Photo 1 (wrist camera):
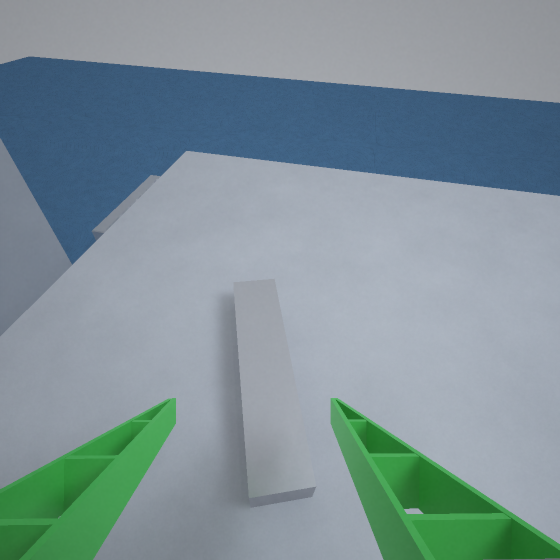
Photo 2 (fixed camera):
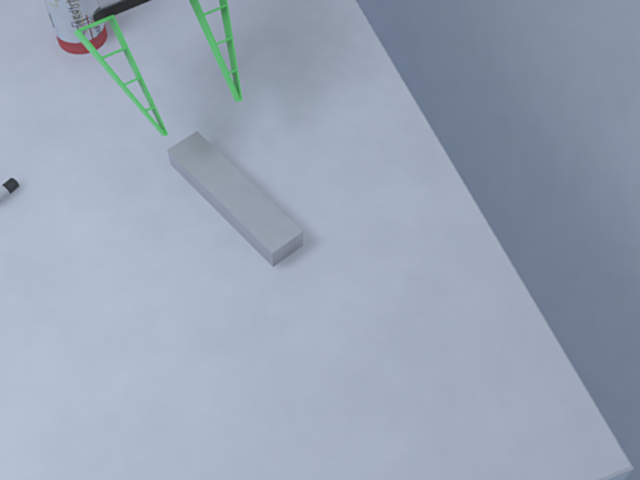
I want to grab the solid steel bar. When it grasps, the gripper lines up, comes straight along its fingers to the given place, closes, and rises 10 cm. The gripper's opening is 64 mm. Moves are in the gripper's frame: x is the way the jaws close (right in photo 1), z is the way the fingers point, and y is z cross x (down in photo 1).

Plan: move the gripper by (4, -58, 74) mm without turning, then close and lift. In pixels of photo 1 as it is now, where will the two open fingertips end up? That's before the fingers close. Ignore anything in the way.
(217, 273) and (316, 275)

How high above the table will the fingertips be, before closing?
48 mm

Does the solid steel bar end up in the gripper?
No.

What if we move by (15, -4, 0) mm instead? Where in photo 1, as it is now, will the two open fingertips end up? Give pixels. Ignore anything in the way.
(213, 401) and (367, 401)

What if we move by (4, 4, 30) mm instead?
(201, 394) and (327, 394)

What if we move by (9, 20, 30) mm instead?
(210, 425) and (336, 425)

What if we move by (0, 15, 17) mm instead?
(186, 428) and (323, 427)

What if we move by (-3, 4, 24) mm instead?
(184, 399) and (315, 398)

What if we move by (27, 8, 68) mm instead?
(251, 380) and (353, 380)

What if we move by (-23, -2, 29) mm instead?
(146, 382) and (274, 382)

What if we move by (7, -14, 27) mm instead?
(205, 359) and (333, 360)
